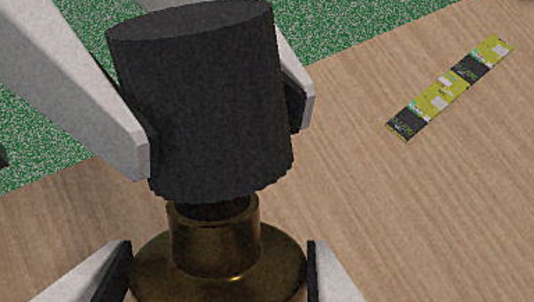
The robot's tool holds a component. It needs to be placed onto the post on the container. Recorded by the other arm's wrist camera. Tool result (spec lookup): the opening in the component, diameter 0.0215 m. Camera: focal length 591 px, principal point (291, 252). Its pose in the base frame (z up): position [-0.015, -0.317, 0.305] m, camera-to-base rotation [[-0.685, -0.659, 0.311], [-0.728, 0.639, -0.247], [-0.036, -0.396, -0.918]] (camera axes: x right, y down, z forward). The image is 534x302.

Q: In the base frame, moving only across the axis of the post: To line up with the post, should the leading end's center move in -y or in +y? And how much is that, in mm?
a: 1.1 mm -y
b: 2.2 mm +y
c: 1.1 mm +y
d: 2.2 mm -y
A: d

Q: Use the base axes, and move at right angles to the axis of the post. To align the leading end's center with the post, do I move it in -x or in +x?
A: +x

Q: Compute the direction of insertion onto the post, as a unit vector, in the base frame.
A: [-0.35, 0.37, -0.86]

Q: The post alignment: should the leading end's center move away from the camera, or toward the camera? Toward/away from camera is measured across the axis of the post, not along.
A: Away

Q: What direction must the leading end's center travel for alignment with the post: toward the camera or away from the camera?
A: Away

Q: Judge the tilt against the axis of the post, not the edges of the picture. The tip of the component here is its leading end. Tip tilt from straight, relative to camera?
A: 4° toward the camera.

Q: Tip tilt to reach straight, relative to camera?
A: 4° away from the camera.

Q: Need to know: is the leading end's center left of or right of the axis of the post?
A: Right

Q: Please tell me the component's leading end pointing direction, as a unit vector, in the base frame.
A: [-0.48, 0.31, -0.83]

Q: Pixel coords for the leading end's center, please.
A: (221, 168)

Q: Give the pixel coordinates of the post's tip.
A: (212, 200)

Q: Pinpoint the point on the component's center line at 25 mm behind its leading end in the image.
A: (191, 29)

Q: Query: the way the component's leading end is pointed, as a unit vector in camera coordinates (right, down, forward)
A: [0.13, 0.83, 0.53]

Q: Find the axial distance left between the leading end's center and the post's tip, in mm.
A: 11.9 mm

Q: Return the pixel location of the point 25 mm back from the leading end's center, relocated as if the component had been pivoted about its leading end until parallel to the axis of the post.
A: (210, 30)

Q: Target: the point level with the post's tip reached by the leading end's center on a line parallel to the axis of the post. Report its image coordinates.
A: (225, 222)
